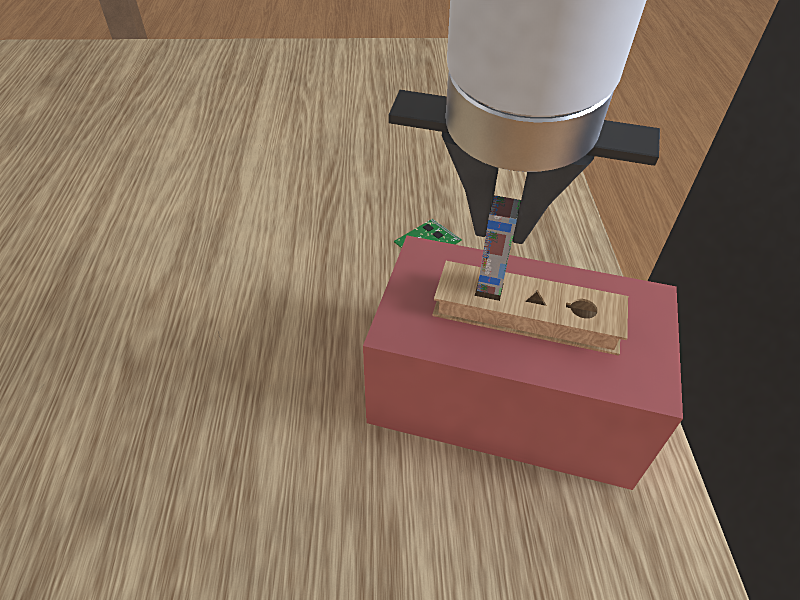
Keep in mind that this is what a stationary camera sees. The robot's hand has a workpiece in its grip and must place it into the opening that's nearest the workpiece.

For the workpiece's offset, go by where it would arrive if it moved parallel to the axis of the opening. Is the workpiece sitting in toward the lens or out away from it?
out
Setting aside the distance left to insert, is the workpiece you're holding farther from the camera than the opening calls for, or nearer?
Farther
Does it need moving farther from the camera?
No.
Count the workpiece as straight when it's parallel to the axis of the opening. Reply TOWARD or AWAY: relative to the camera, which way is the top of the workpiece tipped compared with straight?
TOWARD
